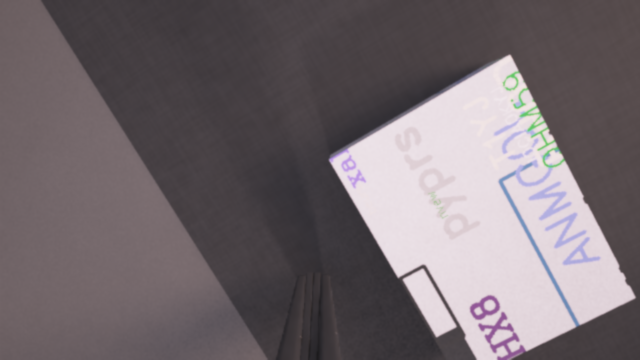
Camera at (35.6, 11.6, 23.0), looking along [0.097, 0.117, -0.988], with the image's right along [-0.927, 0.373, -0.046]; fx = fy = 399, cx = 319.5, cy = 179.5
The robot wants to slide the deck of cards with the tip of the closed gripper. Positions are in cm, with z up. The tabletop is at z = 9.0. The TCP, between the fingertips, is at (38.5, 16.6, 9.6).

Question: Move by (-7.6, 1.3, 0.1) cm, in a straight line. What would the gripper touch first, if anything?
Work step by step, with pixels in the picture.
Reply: Path of the gripper's tip: (314, 286) to (538, 244)
Height above the table: 0.6 cm to 0.7 cm
After 2.2 cm, a finger hits the deck of cards at (393, 264).
Answer: The deck of cards

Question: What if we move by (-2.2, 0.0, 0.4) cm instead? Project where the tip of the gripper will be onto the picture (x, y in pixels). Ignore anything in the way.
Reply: (374, 269)
